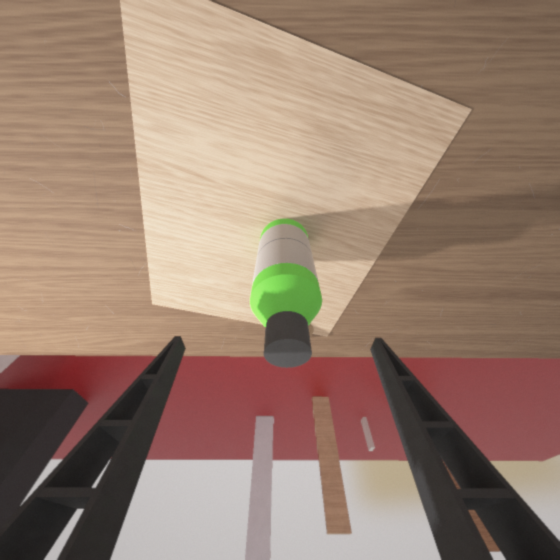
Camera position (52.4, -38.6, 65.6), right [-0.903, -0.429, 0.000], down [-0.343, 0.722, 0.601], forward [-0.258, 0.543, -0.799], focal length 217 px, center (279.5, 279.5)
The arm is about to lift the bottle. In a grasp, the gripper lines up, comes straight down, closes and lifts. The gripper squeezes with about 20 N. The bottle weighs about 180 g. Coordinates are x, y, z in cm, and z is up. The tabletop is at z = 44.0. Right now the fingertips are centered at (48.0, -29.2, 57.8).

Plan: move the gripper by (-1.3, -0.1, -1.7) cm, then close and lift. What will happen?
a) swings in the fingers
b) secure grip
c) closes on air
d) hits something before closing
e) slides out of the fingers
b

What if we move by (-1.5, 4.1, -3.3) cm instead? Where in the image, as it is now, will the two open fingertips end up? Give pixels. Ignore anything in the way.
(207, 342) and (340, 342)

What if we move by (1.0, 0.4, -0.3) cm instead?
(166, 337) and (352, 338)

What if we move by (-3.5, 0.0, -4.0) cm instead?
(248, 311) and (390, 312)

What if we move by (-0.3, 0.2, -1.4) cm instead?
(195, 327) and (366, 328)

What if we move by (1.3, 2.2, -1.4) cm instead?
(164, 338) and (328, 339)

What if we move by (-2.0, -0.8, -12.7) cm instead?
(247, 242) and (351, 243)

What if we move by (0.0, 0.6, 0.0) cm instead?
(181, 347) and (366, 348)

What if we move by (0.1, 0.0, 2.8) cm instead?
(159, 390) and (390, 391)
